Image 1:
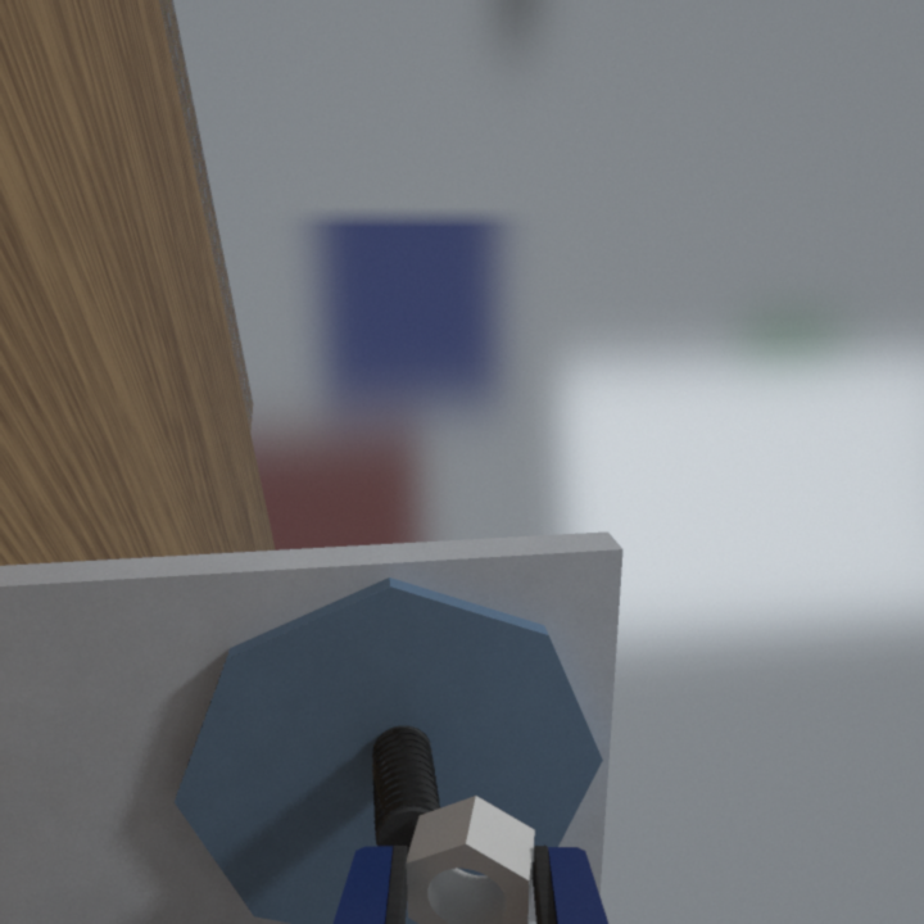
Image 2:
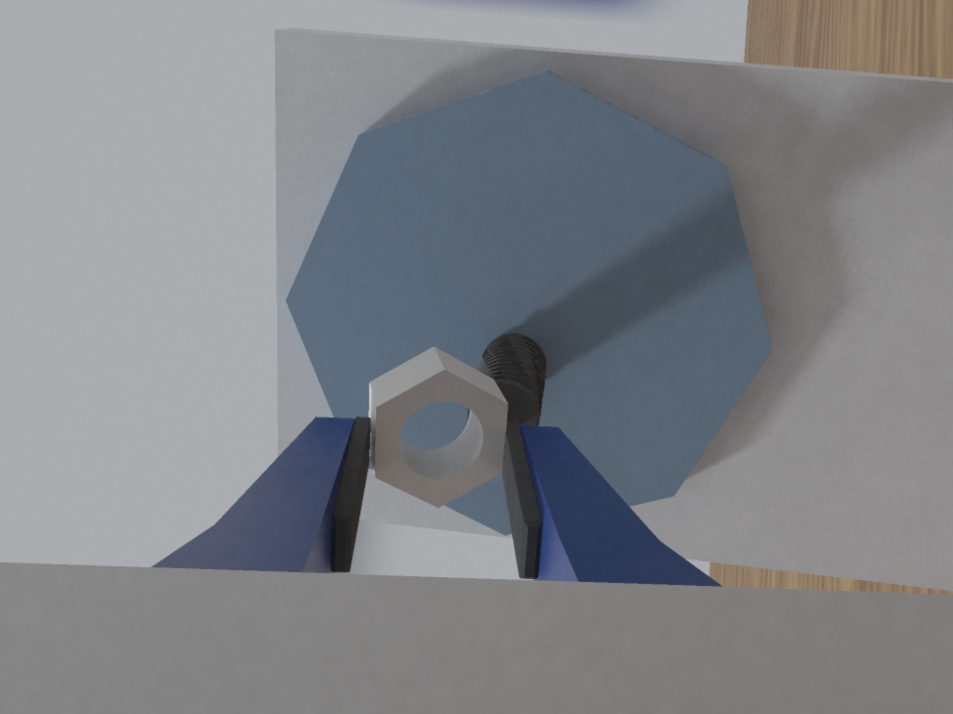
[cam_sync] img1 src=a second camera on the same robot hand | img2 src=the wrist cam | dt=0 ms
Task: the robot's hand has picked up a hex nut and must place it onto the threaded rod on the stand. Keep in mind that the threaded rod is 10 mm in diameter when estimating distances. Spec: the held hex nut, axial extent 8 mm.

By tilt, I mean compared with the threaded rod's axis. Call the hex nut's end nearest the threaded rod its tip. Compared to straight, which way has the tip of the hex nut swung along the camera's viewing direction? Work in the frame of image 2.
Away from the camera
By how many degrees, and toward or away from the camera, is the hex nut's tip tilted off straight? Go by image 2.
6 degrees, away from the camera.
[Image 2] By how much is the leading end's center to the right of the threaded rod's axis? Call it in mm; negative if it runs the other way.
-9
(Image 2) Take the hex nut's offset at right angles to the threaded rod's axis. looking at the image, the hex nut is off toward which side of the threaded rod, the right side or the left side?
the left side
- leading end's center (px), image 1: [476, 847]
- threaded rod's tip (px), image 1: [410, 837]
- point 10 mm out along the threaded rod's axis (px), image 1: [415, 896]
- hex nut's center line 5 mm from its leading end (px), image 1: [471, 876]
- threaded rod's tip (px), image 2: [502, 415]
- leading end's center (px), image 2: [430, 413]
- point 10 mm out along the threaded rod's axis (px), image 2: [495, 448]
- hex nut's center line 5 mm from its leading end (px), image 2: [436, 428]
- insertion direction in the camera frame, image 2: [0.11, -0.35, 0.93]
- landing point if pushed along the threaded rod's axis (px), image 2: [433, 405]
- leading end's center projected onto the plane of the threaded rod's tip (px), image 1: [473, 832]
